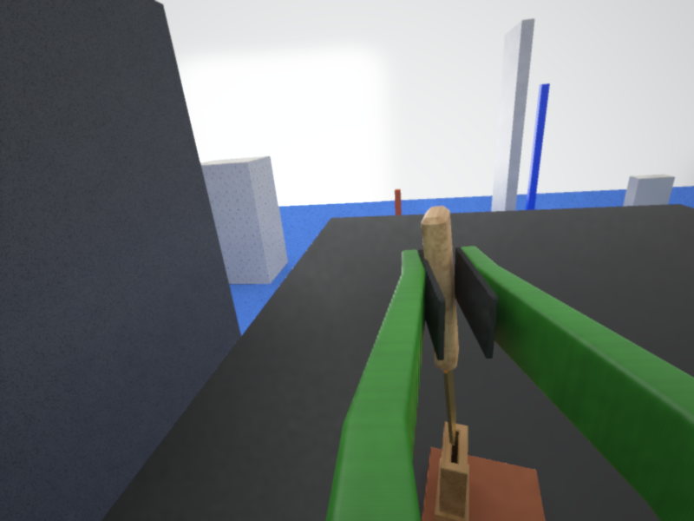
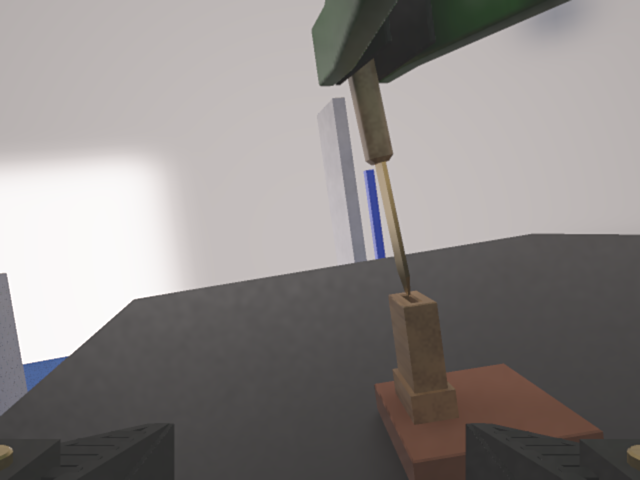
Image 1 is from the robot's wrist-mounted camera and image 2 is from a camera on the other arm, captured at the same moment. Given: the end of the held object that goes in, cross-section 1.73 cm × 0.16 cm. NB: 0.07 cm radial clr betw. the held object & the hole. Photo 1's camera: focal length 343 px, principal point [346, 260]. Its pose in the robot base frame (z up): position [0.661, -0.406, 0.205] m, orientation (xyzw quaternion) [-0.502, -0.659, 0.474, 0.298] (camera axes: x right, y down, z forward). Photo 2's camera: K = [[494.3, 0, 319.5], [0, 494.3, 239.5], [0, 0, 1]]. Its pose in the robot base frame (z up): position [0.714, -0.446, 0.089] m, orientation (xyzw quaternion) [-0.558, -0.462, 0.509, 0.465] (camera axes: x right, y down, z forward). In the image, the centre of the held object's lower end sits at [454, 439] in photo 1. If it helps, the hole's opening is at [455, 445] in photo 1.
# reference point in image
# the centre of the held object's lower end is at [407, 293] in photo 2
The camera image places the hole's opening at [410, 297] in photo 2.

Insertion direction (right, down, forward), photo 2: [0.14, 0.99, 0.05]
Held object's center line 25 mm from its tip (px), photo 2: [394, 229]
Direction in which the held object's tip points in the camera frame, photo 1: [0.18, 0.91, 0.38]
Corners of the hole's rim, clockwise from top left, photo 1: [452, 429], [458, 430], [457, 462], [450, 461]
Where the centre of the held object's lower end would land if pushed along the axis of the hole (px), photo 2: [408, 297]
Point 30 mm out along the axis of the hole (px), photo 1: [457, 398]
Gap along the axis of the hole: 1.5 mm
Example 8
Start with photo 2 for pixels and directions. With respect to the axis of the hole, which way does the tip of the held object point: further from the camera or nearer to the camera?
Further
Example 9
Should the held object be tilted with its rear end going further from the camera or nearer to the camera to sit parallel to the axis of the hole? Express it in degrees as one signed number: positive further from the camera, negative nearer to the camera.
3.5
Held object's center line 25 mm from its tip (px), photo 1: [450, 402]
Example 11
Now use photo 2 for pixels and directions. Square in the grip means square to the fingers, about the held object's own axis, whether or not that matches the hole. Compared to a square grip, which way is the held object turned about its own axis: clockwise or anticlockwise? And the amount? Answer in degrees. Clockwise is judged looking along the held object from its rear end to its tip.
18.0 degrees clockwise
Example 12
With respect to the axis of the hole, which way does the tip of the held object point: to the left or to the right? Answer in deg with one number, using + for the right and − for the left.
4.2
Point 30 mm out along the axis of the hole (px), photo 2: [400, 218]
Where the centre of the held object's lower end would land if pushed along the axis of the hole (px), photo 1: [453, 442]
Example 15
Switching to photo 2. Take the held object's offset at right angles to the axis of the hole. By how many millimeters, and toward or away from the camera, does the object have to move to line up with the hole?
1.6 mm toward the camera.
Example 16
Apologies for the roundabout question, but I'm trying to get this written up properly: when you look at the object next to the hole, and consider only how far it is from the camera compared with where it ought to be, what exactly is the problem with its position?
It's too far from the camera
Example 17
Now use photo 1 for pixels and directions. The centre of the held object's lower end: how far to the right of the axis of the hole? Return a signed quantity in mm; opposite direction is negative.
-0.6
